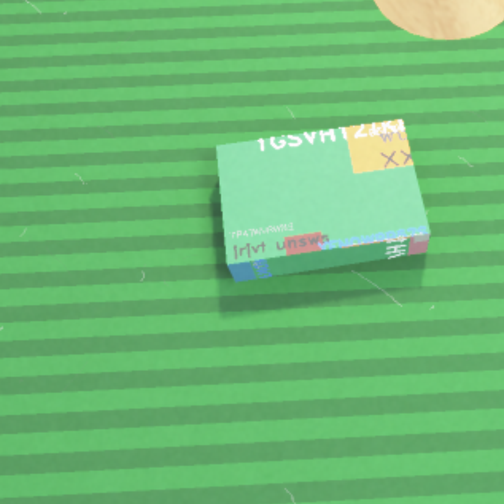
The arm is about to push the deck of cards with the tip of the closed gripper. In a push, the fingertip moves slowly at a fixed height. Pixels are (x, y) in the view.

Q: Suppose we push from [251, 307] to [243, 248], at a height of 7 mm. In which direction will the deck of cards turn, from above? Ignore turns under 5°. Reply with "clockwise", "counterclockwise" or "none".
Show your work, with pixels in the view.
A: In the view, it goes mostly up.
The center of mass is at [321, 198].
The push's line passes left of the center of mass.
Pushing up, left of the center of mass, turns it clockwise.
Answer: clockwise
